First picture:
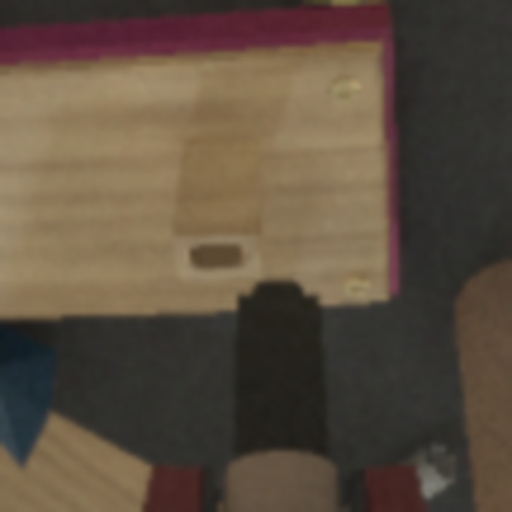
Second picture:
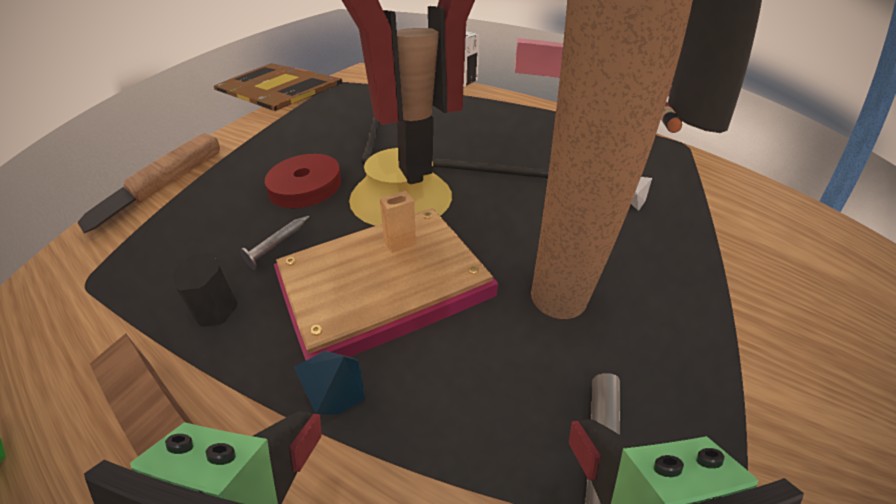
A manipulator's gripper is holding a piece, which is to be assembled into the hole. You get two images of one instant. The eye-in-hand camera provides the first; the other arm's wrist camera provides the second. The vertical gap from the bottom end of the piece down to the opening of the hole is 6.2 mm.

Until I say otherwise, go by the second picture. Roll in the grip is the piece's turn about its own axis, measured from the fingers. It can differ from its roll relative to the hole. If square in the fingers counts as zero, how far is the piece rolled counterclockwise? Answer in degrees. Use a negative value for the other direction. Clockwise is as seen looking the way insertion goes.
-0.4
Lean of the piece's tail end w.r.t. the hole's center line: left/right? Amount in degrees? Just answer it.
Right, 1.2 degrees
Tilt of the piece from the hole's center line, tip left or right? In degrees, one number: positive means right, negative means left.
-1.2
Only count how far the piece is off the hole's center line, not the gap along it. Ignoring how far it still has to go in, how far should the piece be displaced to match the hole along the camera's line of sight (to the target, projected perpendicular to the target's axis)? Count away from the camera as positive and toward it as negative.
-2.7 mm
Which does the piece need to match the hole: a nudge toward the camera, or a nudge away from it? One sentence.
It needs a nudge toward the camera.
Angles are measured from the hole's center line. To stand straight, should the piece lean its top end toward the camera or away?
away
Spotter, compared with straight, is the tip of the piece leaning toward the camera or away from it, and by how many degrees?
Away from the camera, 2.5°
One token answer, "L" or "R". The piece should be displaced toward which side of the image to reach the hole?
L
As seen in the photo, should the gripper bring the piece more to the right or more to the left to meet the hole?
It should bring it more to the left.
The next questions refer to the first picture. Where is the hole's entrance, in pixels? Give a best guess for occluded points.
(217, 257)
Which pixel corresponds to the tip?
(278, 288)
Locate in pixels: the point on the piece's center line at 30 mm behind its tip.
(281, 490)
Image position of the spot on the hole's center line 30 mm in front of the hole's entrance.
(207, 439)
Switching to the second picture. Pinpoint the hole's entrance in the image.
(396, 199)
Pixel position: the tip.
(415, 181)
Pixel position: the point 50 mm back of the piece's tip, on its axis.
(415, 52)
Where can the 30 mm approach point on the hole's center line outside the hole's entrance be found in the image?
(392, 127)
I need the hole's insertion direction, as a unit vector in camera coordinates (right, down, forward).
[-0.02, 0.74, 0.68]
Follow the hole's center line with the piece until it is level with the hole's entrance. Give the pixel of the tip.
(415, 194)
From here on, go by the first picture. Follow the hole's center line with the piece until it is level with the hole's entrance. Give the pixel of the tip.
(277, 256)
